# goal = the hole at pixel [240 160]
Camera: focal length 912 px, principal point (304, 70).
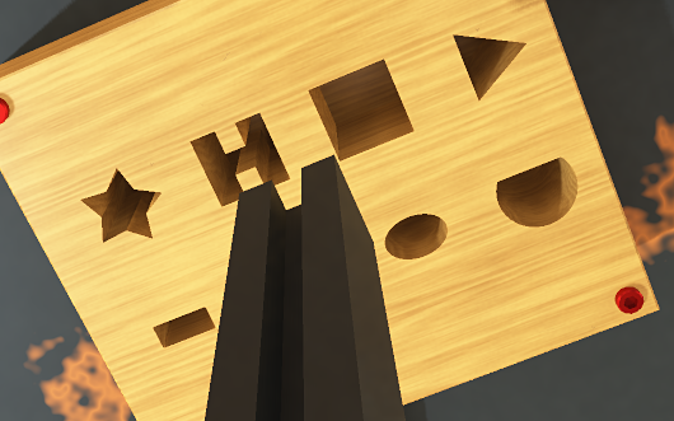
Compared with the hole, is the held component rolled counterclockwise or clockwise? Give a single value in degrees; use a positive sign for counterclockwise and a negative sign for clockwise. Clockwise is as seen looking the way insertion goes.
0

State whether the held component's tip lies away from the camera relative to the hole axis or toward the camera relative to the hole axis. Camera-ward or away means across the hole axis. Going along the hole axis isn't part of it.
Toward

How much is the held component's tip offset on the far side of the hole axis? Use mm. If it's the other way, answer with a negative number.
-10.3

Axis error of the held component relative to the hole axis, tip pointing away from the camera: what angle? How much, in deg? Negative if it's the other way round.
-1

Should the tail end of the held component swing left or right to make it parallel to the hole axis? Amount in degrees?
1° left

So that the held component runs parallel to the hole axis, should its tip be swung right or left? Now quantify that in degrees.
1° right

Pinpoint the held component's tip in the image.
(306, 216)

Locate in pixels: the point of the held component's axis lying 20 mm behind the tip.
(308, 281)

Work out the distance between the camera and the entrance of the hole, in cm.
18.8 cm

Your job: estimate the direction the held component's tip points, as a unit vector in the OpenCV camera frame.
[-0.01, -0.27, 0.96]

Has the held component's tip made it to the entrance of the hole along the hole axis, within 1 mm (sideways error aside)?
No

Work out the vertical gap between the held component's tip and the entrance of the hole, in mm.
48.8

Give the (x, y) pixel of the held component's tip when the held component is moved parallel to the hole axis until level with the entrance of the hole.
(306, 118)

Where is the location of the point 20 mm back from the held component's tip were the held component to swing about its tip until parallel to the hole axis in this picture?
(307, 279)

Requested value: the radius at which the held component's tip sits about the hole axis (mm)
16.2
